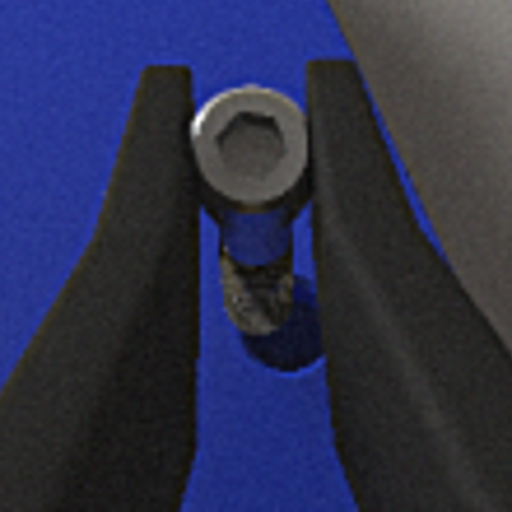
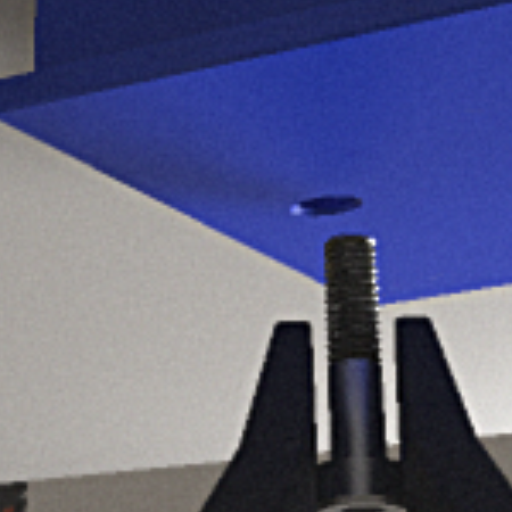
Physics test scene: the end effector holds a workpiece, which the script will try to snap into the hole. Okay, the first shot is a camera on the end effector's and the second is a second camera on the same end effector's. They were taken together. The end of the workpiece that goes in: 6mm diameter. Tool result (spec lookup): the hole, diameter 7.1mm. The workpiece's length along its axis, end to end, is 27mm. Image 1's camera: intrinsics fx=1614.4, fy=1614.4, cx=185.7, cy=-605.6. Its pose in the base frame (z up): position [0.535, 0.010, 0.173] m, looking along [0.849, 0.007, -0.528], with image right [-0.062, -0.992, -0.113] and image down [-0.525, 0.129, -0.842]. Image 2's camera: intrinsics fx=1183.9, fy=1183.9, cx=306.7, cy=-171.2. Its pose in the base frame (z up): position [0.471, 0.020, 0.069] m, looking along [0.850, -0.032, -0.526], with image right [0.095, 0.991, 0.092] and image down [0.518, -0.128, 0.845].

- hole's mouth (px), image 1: (287, 324)
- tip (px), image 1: (258, 297)
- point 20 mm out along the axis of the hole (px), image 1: (267, 185)
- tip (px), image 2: (349, 242)
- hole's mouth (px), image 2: (326, 206)
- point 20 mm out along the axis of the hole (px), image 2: (345, 398)
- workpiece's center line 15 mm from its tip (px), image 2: (355, 384)
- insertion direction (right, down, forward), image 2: [-0.09, -0.85, 0.53]
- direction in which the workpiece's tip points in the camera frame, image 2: [-0.02, -0.77, 0.63]
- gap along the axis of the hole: 4 mm
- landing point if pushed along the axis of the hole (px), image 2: (345, 204)
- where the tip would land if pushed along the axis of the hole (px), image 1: (262, 324)

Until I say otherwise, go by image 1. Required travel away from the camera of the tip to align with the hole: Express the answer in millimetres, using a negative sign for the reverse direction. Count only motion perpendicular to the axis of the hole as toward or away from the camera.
0

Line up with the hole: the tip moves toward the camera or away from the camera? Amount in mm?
0 mm

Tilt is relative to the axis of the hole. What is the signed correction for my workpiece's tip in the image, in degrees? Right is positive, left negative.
3°

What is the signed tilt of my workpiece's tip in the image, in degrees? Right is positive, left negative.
-3°

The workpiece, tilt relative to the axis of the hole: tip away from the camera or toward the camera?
away

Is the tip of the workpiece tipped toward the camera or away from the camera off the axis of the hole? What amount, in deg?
away, 8°
